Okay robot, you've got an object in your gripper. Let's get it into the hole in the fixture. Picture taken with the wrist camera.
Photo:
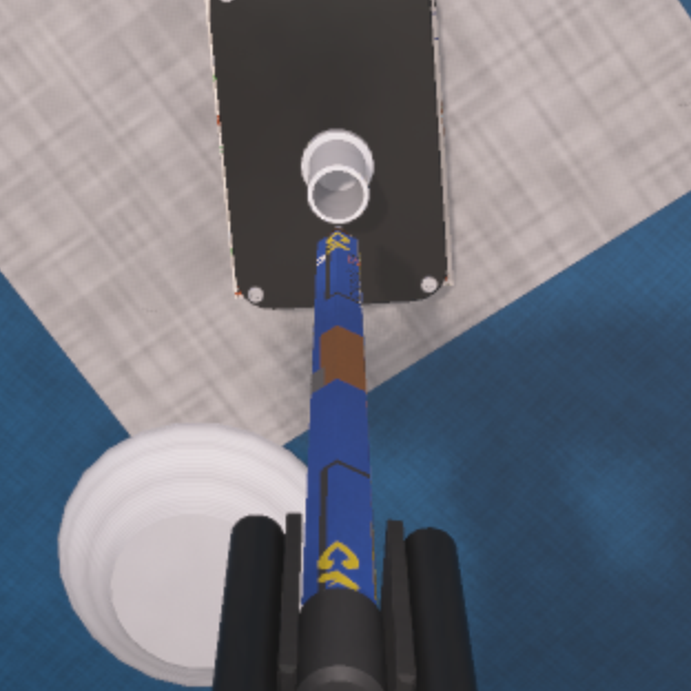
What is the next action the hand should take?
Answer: It's lined up and straight, so guide it straight in.
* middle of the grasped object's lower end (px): (338, 227)
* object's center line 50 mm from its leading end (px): (339, 321)
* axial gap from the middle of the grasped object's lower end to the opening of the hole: 24.5 mm
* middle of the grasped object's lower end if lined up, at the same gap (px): (339, 230)
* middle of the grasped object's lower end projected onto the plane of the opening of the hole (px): (337, 192)
